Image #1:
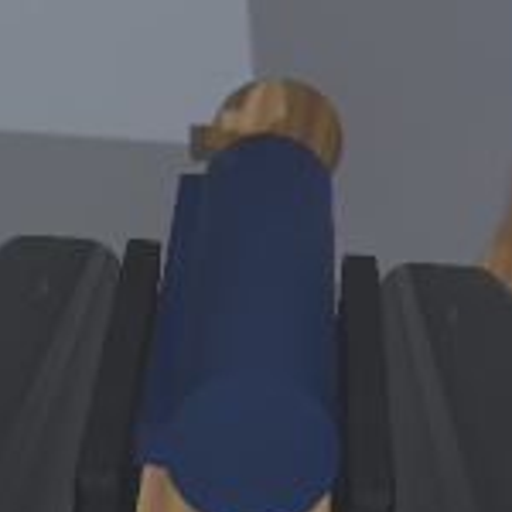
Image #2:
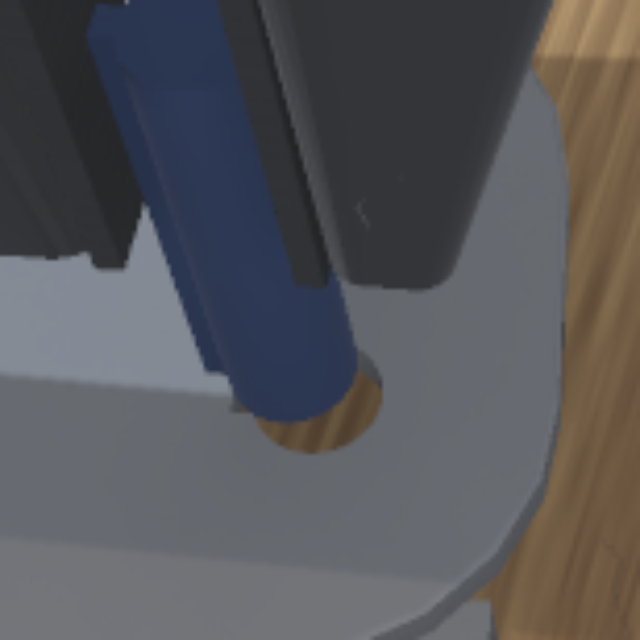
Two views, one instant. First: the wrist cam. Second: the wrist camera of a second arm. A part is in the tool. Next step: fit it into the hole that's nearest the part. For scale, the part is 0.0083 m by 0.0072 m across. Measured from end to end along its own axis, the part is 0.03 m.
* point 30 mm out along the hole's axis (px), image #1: [265, 372]
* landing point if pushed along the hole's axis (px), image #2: [307, 414]
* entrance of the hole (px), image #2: [317, 395]
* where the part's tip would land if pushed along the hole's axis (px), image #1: [268, 162]
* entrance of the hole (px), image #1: [276, 141]
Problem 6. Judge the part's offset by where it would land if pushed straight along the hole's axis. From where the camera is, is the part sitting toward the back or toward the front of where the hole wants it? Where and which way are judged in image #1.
back
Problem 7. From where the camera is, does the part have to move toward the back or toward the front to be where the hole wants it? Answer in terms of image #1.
front
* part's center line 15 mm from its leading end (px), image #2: [248, 213]
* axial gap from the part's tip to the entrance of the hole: 5 mm
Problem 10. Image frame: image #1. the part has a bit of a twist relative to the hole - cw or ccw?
cw
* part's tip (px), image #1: [266, 195]
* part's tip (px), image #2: [293, 366]
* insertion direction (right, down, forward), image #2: [0.05, 0.58, 0.81]
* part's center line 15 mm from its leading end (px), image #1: [260, 307]
